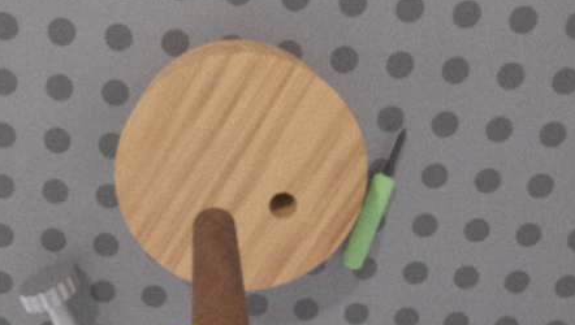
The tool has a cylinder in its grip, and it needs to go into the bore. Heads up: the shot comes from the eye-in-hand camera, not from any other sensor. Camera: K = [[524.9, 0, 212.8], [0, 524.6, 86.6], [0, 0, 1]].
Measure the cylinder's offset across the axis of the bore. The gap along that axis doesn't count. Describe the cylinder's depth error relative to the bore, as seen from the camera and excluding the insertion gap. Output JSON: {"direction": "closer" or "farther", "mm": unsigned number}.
{"direction": "closer", "mm": 41}
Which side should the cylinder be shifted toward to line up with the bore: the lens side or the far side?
the far side
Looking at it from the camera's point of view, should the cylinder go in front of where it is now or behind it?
behind
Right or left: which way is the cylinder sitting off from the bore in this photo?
left
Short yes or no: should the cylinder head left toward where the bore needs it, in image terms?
No
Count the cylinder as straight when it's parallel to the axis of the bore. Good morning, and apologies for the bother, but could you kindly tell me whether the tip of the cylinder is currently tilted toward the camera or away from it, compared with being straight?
Toward
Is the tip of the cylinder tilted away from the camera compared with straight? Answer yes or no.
no
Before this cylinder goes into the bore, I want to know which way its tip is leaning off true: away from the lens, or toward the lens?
Toward the lens
